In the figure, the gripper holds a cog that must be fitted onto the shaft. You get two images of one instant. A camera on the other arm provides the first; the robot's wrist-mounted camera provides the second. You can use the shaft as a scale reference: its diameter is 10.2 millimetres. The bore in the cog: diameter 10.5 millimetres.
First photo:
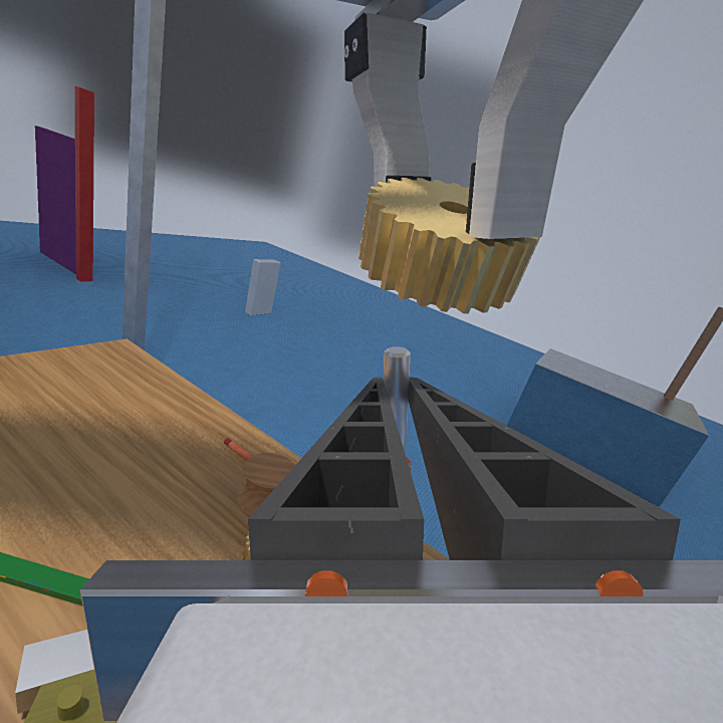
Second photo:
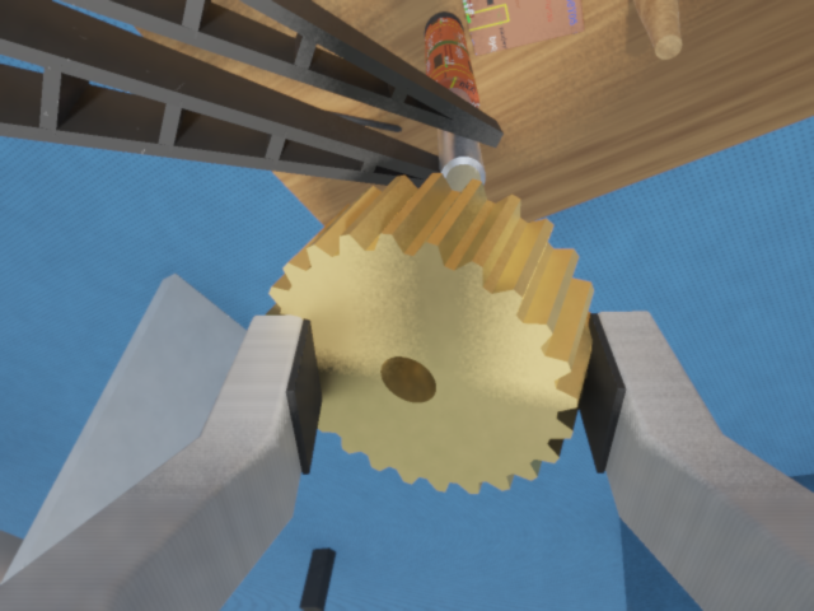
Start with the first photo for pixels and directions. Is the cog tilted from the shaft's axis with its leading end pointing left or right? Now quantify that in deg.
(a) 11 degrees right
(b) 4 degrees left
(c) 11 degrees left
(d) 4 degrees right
c
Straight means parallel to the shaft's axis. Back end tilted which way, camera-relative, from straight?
Toward the camera.
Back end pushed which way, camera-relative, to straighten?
Away from the camera.
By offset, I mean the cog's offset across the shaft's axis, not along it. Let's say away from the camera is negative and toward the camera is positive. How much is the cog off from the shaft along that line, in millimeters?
-3.7 mm
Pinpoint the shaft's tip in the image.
(397, 350)
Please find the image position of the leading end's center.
(436, 269)
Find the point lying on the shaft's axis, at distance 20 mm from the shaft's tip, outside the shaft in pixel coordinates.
(398, 298)
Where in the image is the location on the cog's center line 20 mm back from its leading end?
(452, 214)
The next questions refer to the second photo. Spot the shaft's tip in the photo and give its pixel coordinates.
(463, 180)
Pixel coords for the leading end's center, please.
(450, 307)
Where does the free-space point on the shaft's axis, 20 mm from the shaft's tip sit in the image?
(468, 223)
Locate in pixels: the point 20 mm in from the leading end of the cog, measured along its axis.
(413, 371)
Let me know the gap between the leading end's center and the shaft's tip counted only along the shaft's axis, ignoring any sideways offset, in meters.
0.0304 m
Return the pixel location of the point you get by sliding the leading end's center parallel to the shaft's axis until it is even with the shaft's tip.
(444, 231)
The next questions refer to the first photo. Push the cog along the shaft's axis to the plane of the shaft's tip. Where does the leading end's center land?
(431, 348)
